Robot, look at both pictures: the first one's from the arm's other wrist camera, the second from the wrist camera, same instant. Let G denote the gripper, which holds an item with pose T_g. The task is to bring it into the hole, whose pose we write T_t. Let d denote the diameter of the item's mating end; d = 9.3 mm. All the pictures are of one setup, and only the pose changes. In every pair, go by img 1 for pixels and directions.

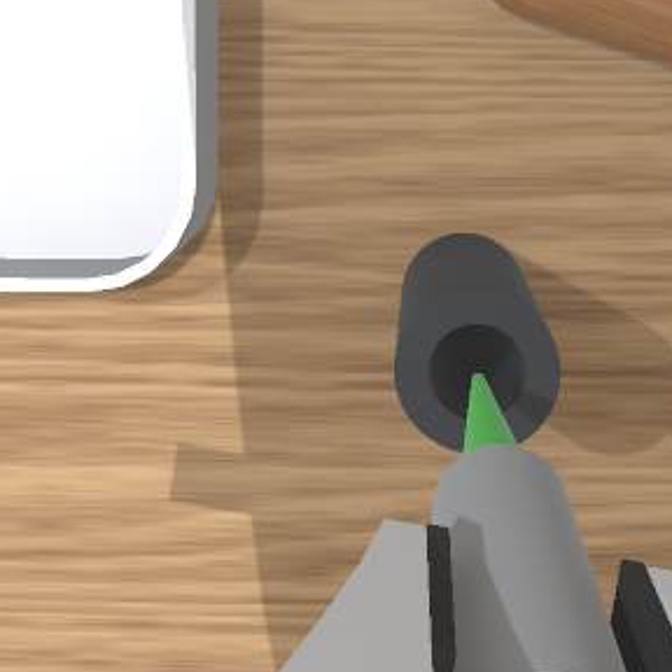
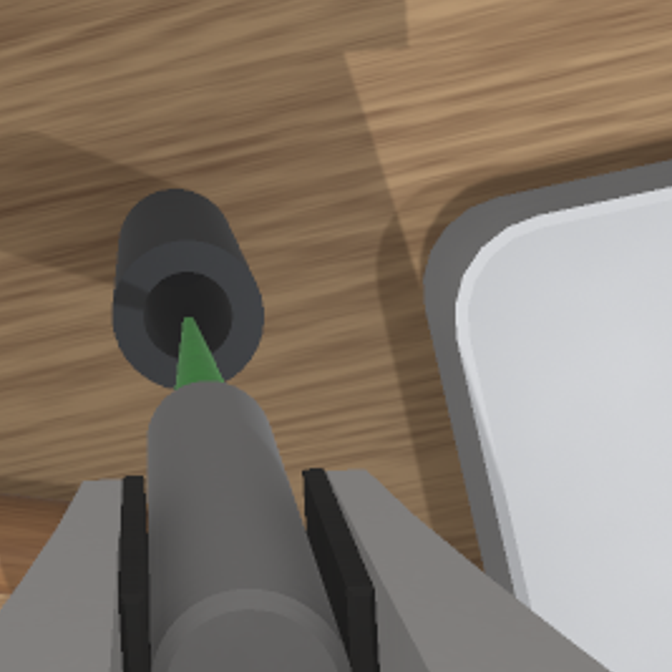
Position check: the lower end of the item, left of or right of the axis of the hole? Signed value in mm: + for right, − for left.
0.0

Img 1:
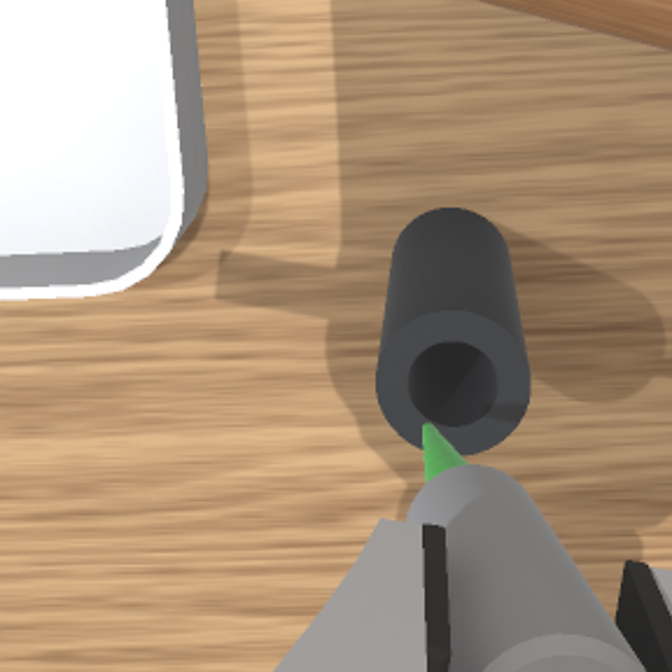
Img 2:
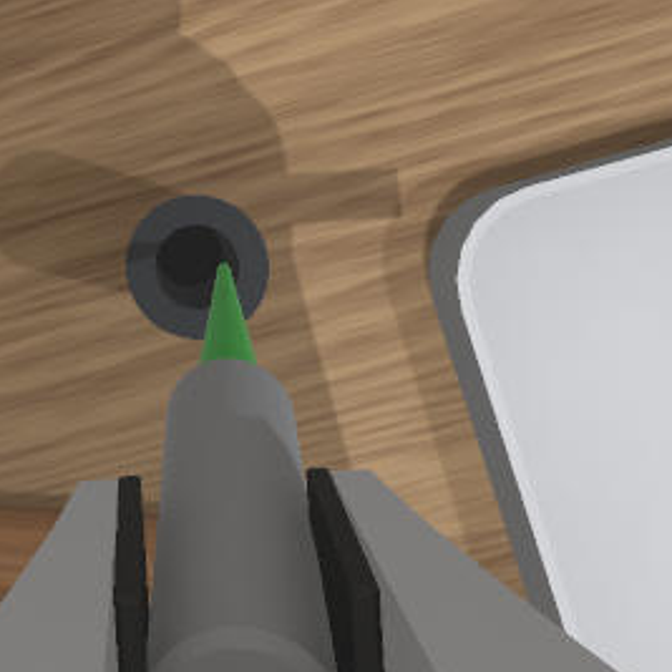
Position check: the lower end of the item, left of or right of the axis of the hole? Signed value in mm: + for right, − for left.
-3.9

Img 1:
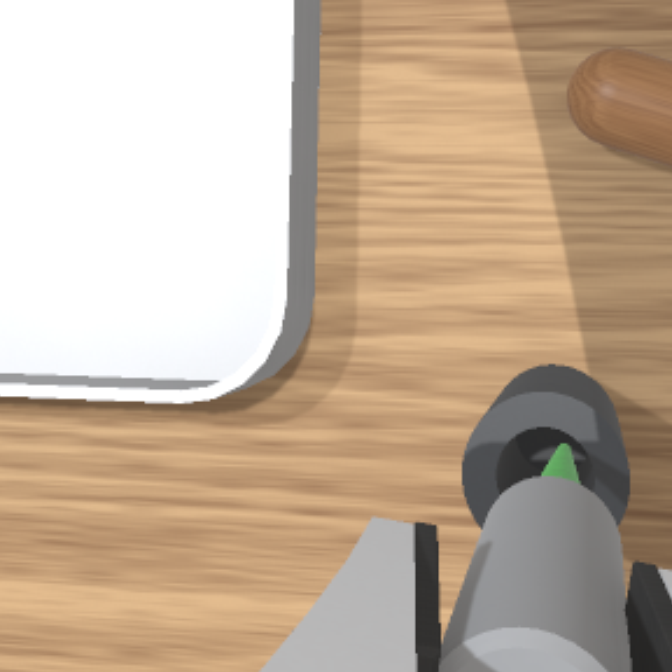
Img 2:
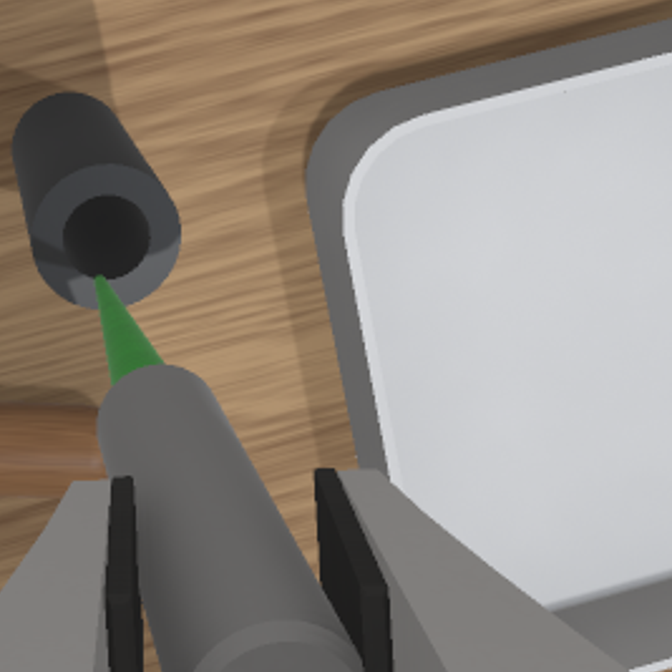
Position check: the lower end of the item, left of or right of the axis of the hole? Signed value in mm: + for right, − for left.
3.1

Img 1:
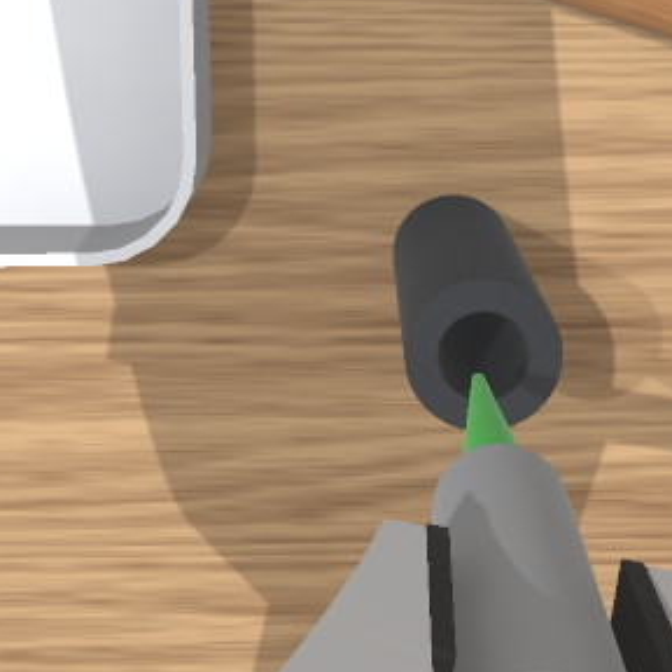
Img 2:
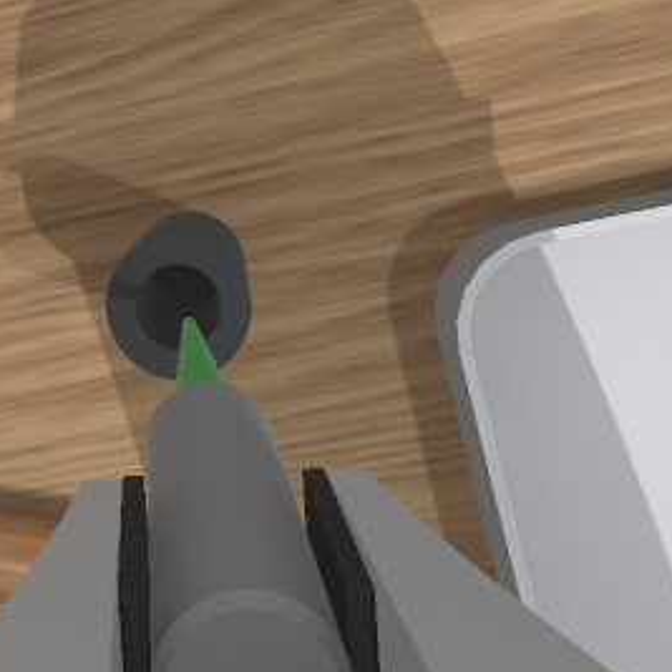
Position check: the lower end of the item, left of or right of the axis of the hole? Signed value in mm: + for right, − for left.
-1.8

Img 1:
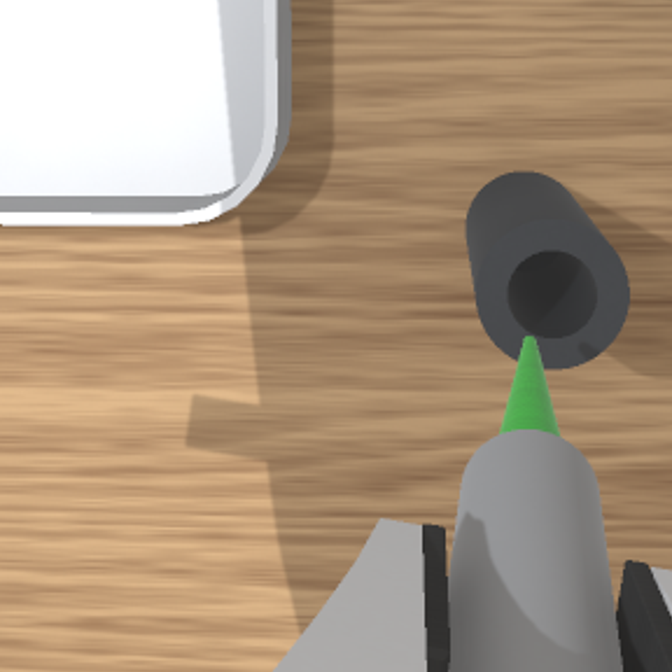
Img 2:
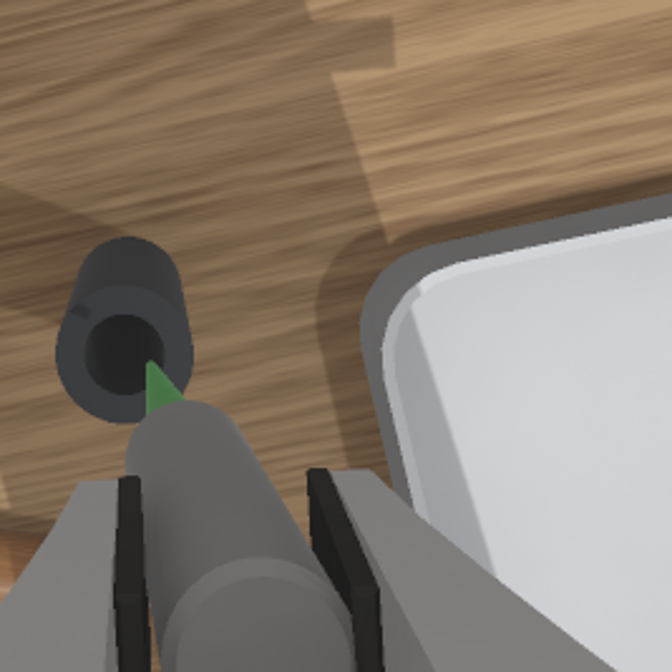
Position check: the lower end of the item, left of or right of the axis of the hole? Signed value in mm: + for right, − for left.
-5.4

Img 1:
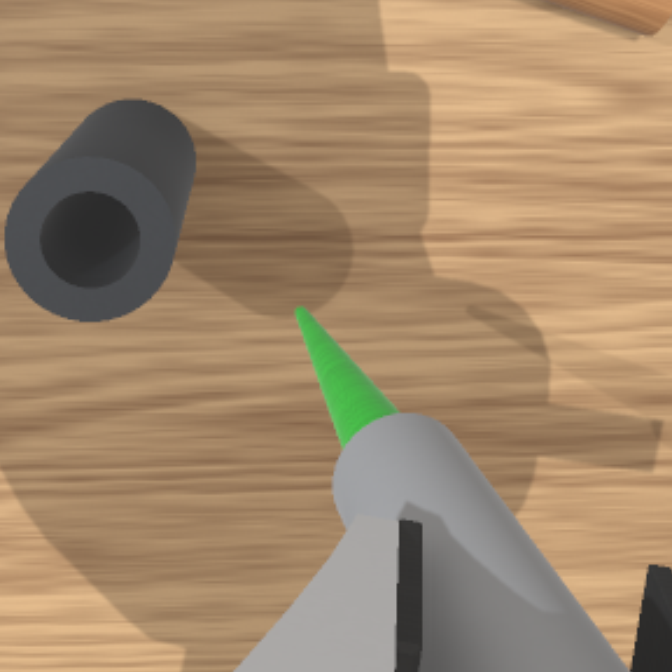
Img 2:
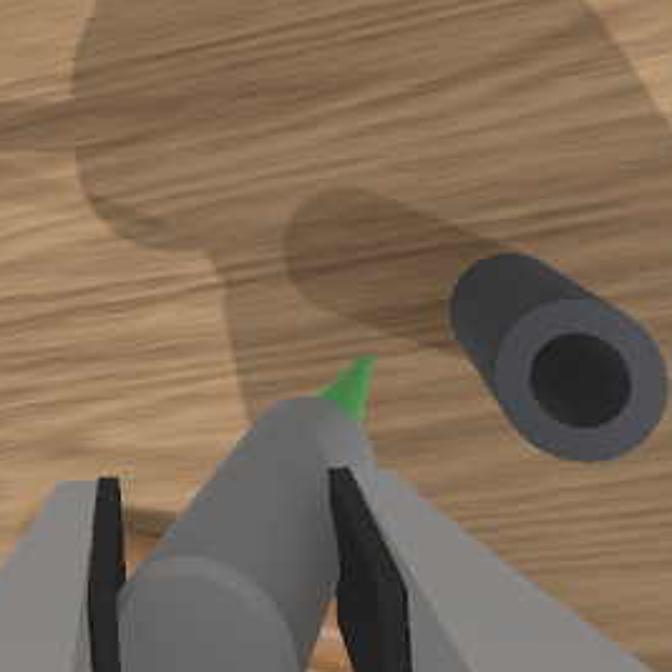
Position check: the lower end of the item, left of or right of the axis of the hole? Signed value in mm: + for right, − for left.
32.9
